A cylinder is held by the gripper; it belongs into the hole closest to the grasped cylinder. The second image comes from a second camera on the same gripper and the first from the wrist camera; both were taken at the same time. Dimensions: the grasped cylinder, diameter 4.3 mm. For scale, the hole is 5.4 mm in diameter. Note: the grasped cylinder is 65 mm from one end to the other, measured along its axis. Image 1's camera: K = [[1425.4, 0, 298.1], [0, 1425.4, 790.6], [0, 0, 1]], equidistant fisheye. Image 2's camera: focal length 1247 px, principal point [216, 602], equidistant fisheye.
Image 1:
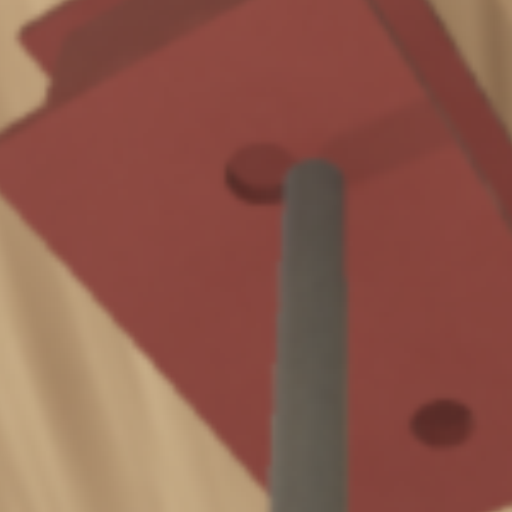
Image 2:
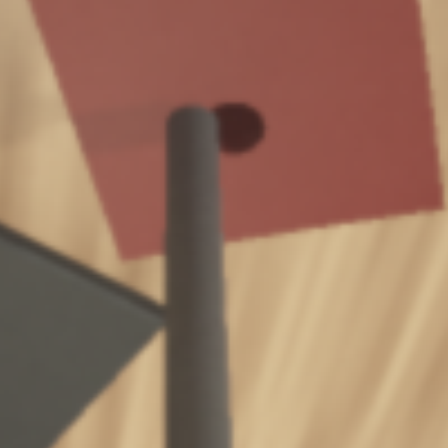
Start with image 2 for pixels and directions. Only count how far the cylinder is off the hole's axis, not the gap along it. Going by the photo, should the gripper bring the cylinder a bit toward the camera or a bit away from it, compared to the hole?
A bit away from the camera, 1.2 mm.
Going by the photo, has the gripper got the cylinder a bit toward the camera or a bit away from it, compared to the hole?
A bit toward the camera, 1.2 mm.
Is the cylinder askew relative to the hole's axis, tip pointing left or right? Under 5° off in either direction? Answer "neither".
neither
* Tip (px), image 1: [315, 184]
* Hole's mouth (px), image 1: [262, 174]
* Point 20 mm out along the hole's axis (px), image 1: [254, 345]
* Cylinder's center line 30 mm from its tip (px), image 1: [308, 476]
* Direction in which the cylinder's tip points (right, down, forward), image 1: [0.02, -0.84, 0.55]
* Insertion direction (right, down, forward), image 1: [0.01, -0.83, 0.56]
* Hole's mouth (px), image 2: [233, 128]
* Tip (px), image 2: [191, 126]
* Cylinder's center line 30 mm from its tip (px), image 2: [196, 376]
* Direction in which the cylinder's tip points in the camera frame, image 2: [-0.03, -0.82, 0.57]
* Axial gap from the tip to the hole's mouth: 1.4 mm
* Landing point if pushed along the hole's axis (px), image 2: [191, 117]
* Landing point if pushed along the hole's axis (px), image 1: [315, 174]
